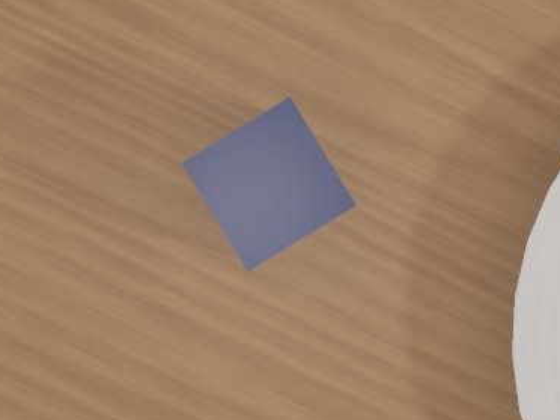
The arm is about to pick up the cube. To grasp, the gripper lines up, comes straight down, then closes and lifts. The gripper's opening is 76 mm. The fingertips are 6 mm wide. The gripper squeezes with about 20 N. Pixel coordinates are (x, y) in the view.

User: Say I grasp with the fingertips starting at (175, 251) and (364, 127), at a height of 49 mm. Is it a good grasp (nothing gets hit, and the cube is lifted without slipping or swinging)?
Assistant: No.
